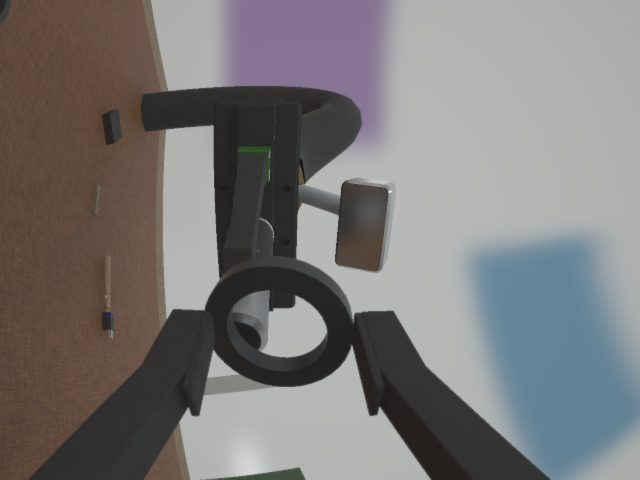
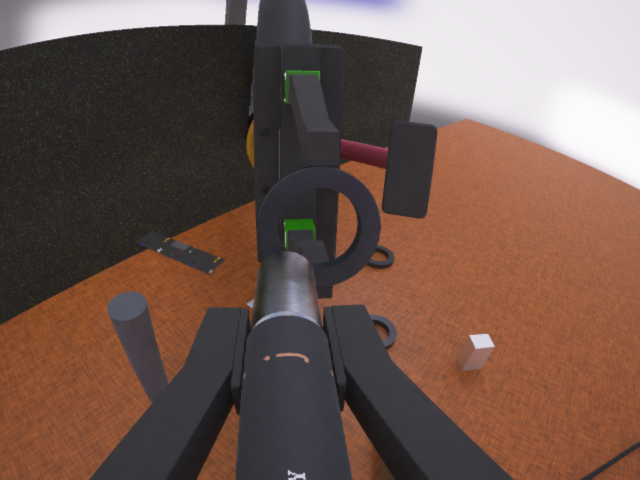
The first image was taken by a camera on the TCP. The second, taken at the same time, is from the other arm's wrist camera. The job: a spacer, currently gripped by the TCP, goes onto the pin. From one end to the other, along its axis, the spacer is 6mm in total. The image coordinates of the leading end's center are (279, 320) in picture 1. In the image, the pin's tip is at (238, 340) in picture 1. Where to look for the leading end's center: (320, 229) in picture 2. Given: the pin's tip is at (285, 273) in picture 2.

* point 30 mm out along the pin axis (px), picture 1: (229, 416)
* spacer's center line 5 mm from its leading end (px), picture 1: (276, 331)
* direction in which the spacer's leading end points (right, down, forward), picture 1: [0.05, -0.39, 0.92]
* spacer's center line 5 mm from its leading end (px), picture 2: (318, 225)
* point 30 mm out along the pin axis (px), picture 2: (284, 234)
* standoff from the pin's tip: 5 mm
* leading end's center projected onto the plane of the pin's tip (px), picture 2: (321, 237)
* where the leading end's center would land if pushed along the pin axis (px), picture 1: (279, 310)
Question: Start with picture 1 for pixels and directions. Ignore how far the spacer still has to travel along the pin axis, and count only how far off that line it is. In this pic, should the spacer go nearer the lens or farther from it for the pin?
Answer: Farther
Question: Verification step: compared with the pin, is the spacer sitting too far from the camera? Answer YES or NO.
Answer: NO
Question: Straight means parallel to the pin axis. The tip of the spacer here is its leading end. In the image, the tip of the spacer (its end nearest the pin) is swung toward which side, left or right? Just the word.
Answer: right
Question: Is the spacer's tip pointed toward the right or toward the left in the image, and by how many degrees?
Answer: Toward the right, 9°
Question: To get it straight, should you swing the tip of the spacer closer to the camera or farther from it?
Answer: farther
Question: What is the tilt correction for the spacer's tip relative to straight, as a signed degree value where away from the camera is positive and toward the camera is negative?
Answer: +2°
